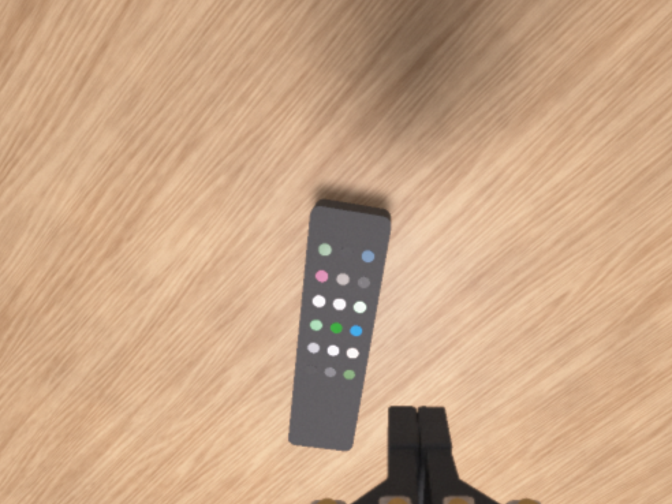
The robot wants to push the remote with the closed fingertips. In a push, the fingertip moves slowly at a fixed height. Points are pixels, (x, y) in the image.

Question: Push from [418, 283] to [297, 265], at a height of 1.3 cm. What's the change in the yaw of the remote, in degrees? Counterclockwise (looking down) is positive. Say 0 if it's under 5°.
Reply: 34
